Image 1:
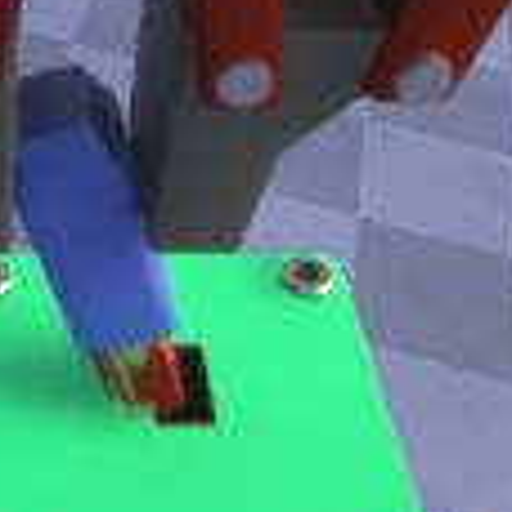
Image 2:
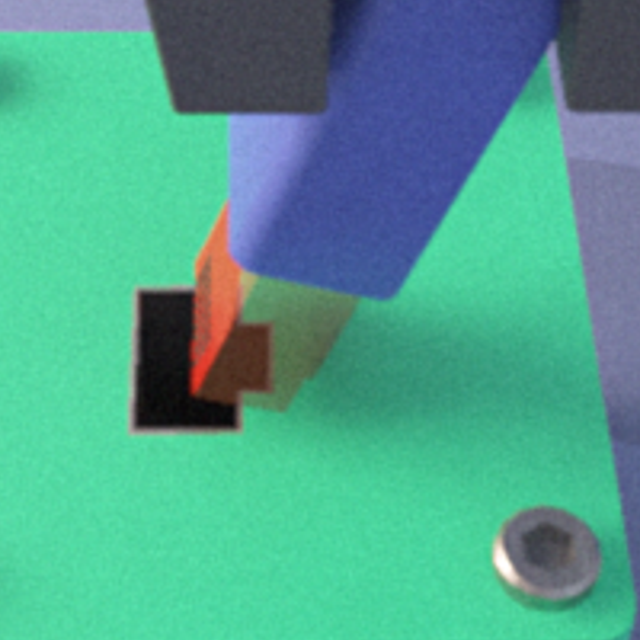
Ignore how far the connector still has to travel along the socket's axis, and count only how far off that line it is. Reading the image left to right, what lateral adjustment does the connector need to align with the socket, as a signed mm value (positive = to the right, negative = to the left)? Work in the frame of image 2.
-4 mm
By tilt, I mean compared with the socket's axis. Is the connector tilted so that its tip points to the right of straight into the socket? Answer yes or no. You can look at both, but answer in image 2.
no
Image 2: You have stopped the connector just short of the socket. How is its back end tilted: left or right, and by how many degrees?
Right, 18.7°
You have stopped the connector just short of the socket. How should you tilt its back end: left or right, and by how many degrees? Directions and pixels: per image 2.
Left, 18.7°
